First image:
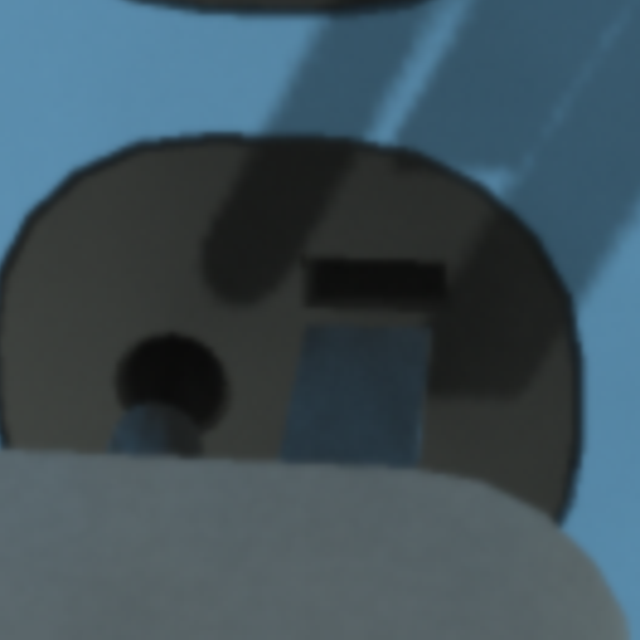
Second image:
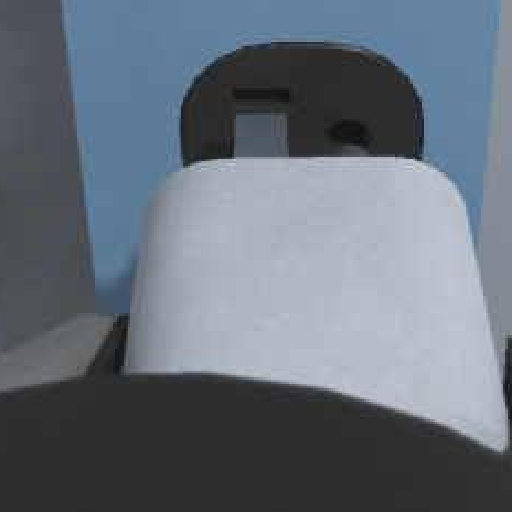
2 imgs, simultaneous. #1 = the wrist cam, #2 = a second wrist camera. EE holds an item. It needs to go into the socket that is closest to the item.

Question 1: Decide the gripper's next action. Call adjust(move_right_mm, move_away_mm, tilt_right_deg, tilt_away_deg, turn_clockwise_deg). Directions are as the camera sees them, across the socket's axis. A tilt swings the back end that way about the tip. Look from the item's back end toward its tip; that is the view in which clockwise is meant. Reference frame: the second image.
adjust(0.0, 0.1, 0, 0, 0)
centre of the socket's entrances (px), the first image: (283, 389)
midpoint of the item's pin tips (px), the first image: (272, 444)
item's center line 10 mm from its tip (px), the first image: (243, 582)
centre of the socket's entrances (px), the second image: (302, 140)
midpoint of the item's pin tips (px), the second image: (303, 158)
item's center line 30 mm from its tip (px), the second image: (308, 314)
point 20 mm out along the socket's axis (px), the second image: (304, 234)
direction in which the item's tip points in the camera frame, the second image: [-0.07, -0.57, 0.82]
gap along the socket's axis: 4 mm
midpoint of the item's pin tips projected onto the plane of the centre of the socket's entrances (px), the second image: (302, 140)
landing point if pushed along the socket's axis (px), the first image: (283, 391)
